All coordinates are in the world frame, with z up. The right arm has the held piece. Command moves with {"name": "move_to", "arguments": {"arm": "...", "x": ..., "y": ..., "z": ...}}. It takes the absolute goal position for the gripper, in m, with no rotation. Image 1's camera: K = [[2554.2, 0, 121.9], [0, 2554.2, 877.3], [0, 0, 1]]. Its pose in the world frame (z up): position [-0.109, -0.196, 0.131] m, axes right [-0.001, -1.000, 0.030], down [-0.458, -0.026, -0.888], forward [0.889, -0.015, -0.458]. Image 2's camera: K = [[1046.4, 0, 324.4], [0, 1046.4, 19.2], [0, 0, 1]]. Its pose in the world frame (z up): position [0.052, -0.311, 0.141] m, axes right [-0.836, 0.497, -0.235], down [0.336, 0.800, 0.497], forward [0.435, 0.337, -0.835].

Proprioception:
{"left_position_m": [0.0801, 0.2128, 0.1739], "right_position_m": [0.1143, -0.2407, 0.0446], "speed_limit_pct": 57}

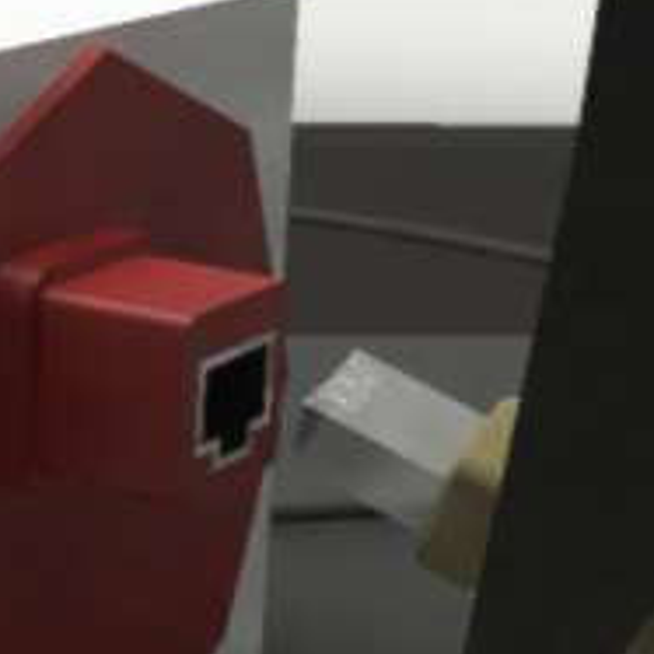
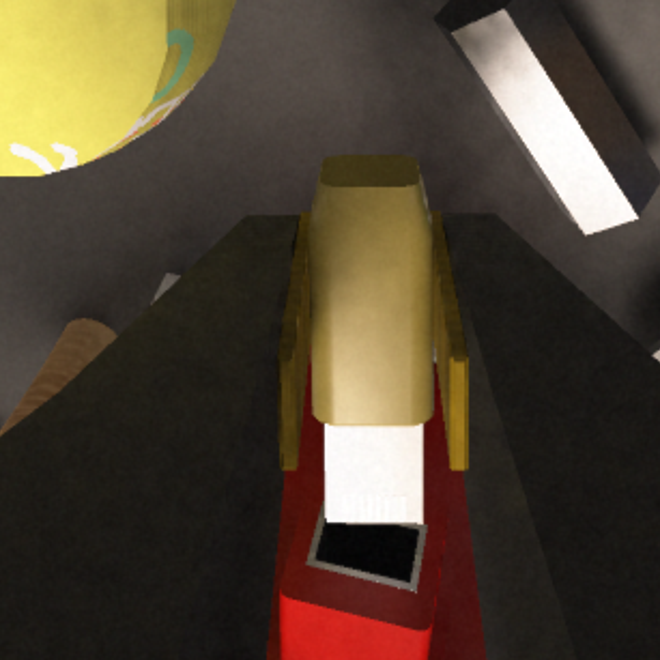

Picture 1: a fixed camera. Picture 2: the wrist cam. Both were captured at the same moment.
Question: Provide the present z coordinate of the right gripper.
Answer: 0.0446
